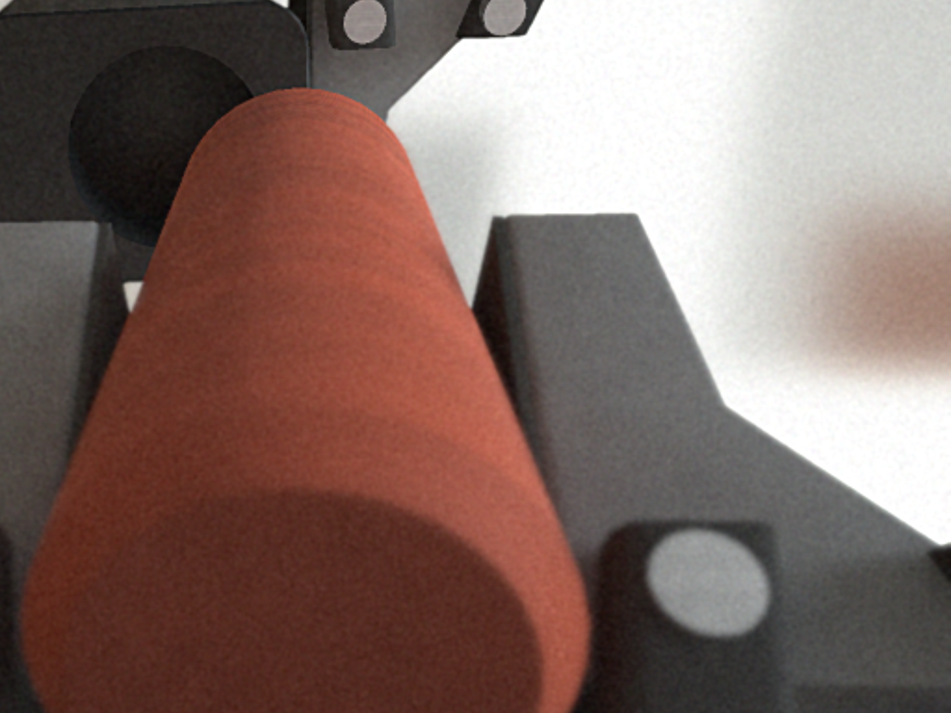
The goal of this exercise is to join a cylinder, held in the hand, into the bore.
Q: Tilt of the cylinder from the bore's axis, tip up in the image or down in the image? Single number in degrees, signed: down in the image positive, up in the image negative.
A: -1
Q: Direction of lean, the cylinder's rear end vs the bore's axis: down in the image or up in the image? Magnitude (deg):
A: 1° down
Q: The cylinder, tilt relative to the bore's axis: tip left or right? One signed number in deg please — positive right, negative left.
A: 9
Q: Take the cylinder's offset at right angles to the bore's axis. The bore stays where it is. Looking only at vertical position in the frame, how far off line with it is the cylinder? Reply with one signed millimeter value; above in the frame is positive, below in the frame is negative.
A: -0.7 mm
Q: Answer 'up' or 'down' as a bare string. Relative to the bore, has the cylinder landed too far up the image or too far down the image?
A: down
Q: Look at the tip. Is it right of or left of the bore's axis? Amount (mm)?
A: 11.1 mm right
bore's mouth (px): (168, 151)
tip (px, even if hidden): (297, 205)
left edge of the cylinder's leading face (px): (203, 203)
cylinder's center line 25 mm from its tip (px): (297, 303)
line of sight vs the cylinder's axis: 16°
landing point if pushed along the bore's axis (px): (267, 156)
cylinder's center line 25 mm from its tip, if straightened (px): (354, 298)
